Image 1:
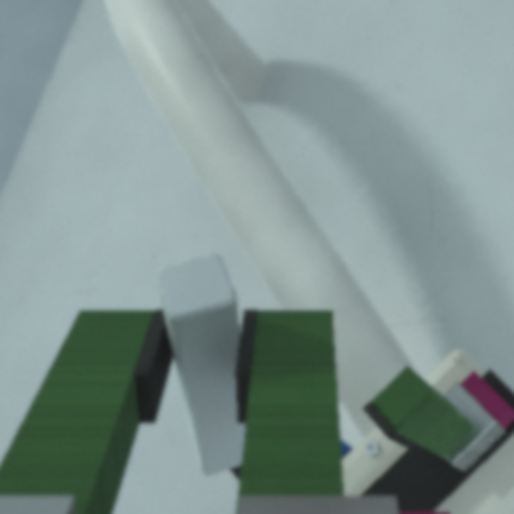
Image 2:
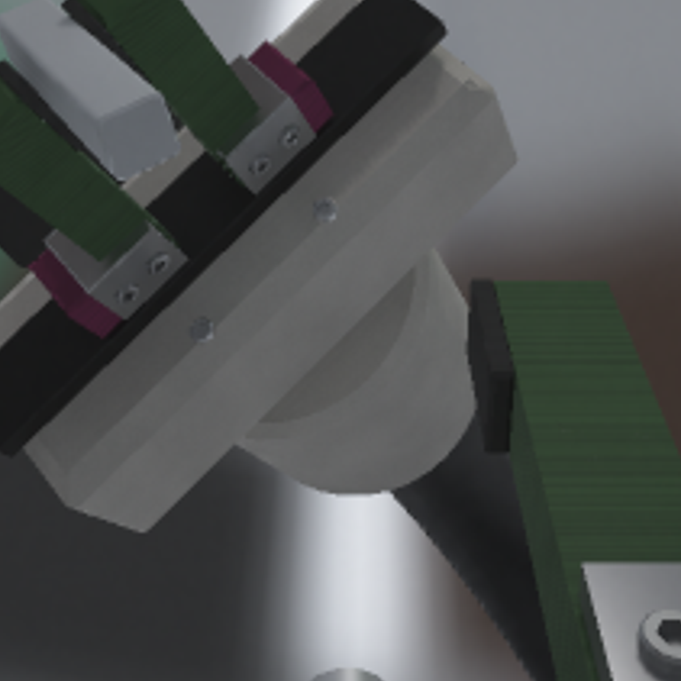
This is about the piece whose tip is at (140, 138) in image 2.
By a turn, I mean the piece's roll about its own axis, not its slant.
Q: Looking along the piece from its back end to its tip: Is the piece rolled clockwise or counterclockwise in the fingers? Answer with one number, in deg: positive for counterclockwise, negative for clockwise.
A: 21
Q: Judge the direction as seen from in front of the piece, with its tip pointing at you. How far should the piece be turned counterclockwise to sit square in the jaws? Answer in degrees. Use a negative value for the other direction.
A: 21
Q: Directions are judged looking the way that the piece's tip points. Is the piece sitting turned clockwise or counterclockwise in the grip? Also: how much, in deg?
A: 21° counterclockwise
